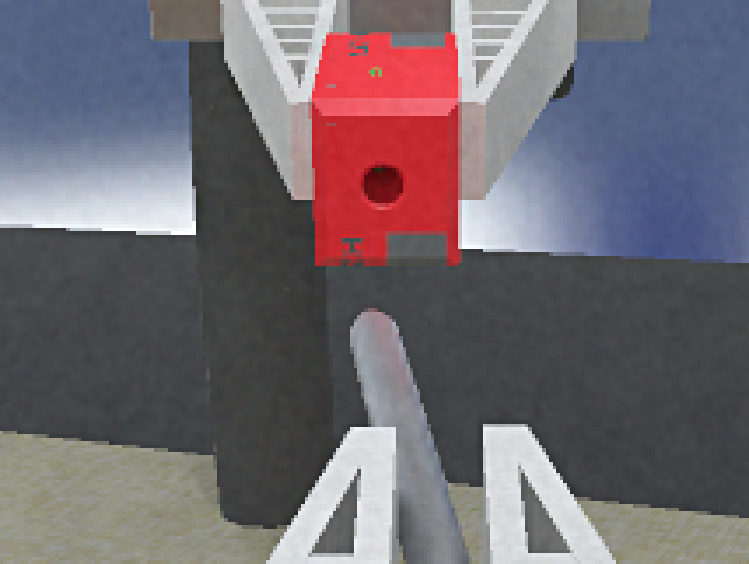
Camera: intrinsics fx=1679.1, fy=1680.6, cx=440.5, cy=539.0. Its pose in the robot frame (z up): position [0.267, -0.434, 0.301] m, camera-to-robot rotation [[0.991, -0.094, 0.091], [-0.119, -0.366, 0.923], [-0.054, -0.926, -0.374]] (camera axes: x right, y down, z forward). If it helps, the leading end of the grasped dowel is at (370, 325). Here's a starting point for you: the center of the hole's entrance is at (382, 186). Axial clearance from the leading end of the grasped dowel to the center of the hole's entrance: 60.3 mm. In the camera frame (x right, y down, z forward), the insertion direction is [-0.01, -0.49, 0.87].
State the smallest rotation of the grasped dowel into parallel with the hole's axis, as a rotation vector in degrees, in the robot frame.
[0, 1, -8]
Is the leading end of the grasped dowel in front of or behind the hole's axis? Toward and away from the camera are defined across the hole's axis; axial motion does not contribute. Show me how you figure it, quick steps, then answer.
Tip at (370, 325), hole at (382, 186)
Gap along the axis ≈ 60.3 mm
Pushed straight in, it lands at (383, 176)
Its miss has a component of 9.9 px toward the viewer
Scale that way ≈ 6.41 px/mm
Offset = 9.9 / 6.41 = 1.5 mm
Answer: in front
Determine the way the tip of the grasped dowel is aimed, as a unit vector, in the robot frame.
[-0.02, 0.99, 0.13]
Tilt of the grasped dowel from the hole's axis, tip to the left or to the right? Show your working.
Tip at (370, 325)
50 mm back along its center line: (425, 521)
If it were straight, that would be at (354, 522)
The difference has a component of 71.3 px to the right
At about 10.54 px/mm, that's 71.3 / 10.54 = 6.8 mm
Its back end leans asin(6.8 / 50) = 8° that way, so its tip points to the left
Answer: left
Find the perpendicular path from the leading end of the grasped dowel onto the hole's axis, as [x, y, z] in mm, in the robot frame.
[-0.2, 0.2, -1.5]
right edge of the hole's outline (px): (402, 188)
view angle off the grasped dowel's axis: 23°
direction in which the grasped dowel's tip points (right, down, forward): [-0.14, -0.48, 0.86]
